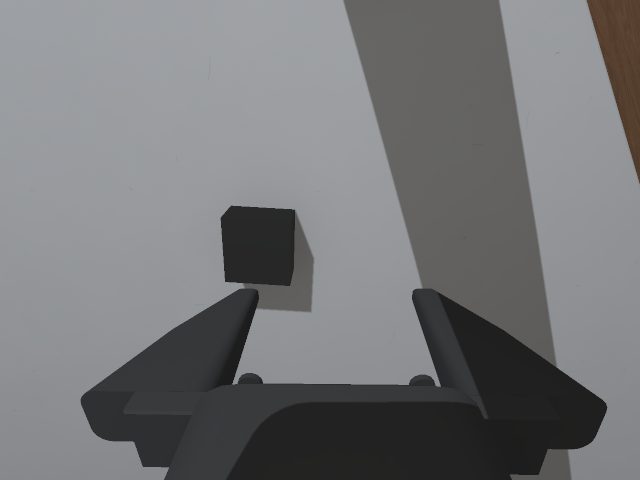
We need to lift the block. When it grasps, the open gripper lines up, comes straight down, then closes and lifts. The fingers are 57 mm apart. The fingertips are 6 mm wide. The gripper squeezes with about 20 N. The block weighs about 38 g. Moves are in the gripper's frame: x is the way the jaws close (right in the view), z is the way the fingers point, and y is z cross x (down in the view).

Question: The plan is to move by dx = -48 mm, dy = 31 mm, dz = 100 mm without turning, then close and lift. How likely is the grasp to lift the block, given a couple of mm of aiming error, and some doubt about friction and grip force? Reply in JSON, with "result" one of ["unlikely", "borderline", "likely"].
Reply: {"result": "likely"}

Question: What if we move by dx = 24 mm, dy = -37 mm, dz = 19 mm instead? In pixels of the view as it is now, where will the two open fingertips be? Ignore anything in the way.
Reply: (320, 184) and (473, 182)

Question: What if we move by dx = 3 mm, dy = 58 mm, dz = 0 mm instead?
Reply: (276, 406) and (406, 408)

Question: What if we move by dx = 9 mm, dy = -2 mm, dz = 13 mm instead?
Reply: (286, 273) and (429, 272)

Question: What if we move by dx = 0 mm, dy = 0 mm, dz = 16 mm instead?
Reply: (266, 273) and (403, 273)

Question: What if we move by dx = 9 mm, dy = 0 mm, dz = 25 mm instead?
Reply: (290, 264) and (420, 263)

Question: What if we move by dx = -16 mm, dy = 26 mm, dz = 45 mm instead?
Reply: (249, 289) and (357, 289)

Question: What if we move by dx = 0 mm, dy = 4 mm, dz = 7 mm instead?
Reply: (262, 293) and (407, 293)

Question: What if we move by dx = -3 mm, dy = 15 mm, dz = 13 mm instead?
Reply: (260, 308) and (395, 308)
